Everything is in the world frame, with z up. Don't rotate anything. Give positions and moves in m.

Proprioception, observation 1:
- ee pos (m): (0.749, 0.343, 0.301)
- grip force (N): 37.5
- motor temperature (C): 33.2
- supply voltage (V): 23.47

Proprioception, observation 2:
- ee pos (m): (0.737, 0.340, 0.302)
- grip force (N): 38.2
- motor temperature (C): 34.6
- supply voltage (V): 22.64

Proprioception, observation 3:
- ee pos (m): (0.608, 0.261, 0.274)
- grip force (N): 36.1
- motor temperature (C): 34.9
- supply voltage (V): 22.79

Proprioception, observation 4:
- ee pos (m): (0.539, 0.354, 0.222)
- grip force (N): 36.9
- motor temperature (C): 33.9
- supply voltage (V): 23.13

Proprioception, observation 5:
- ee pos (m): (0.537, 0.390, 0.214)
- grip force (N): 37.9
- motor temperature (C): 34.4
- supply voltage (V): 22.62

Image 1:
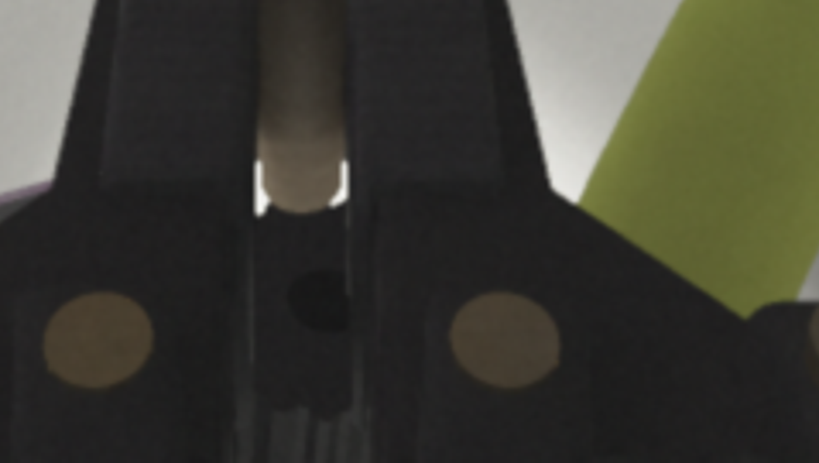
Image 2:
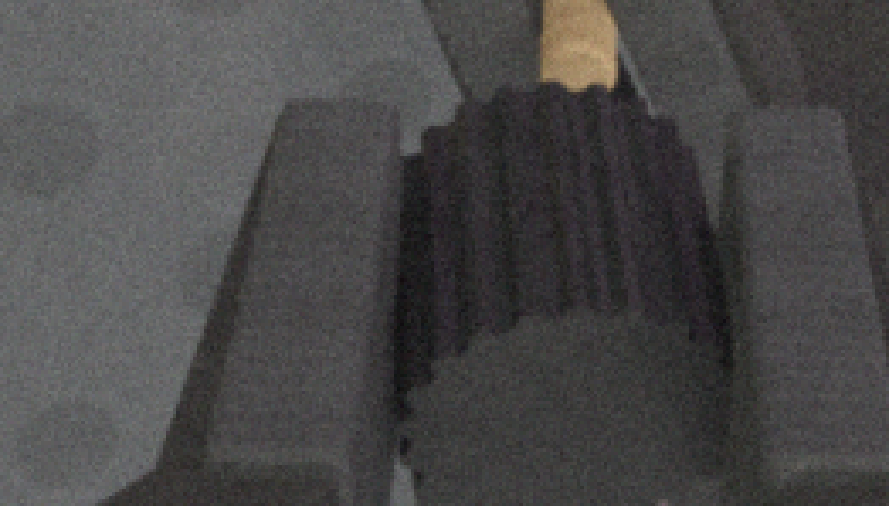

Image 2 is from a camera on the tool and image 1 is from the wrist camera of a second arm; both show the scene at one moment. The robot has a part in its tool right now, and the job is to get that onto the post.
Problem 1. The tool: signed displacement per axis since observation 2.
(-0.200, 0.050, -0.088)
